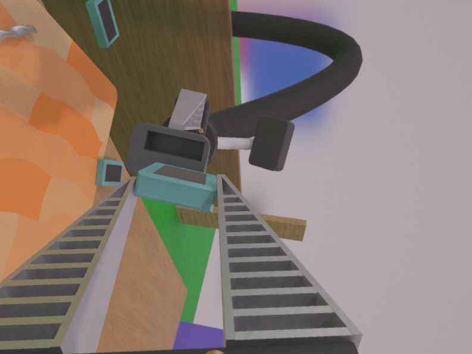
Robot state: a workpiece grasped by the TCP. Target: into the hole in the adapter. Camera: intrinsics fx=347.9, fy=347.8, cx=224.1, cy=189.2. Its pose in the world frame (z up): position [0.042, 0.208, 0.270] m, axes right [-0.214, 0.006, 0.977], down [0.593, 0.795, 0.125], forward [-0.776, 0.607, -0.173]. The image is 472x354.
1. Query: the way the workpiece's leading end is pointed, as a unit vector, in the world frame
[-0.85, 0.48, -0.23]
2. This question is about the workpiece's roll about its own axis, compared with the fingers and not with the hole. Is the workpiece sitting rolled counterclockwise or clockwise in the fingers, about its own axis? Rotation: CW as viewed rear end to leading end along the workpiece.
Clockwise
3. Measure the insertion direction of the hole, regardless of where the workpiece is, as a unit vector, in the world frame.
[-0.84, 0.50, -0.21]
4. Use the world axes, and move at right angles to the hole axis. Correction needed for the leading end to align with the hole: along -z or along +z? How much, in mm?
-z, 9.6 mm
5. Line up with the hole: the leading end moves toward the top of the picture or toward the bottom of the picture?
Up
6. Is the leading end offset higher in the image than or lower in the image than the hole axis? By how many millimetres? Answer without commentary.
Lower, 20.1 mm
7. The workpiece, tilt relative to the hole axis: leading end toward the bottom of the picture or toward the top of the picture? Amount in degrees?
Up, 1°
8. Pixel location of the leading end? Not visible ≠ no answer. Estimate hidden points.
x=184, y=177
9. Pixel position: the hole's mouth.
x=174, y=145
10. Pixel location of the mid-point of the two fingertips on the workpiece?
x=177, y=183
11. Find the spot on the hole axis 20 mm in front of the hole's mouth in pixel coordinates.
x=170, y=146
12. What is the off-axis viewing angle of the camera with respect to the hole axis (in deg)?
7°
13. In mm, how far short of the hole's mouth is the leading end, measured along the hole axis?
Hard to tell from nearly end-on: about 9 to 34 mm. A look from the side would help.
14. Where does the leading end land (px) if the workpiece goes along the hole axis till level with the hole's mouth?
x=186, y=176
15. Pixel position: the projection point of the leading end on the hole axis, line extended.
x=171, y=146
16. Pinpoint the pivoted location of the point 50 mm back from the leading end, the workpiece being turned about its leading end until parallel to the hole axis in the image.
x=175, y=187
